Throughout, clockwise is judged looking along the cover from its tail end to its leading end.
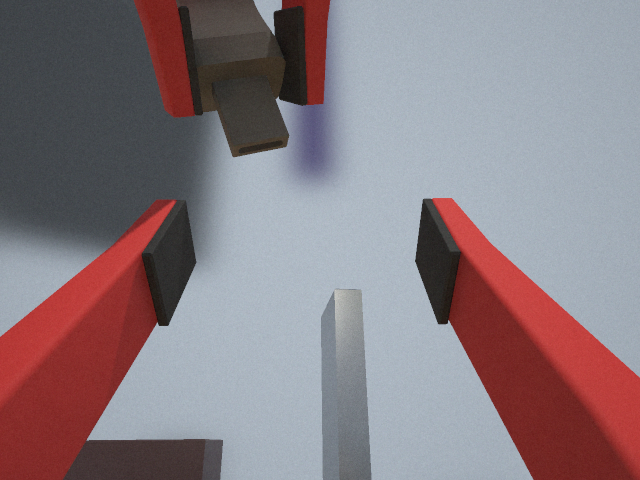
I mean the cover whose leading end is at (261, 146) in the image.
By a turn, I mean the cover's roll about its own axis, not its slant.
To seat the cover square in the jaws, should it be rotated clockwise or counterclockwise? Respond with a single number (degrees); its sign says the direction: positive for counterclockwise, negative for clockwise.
5.5
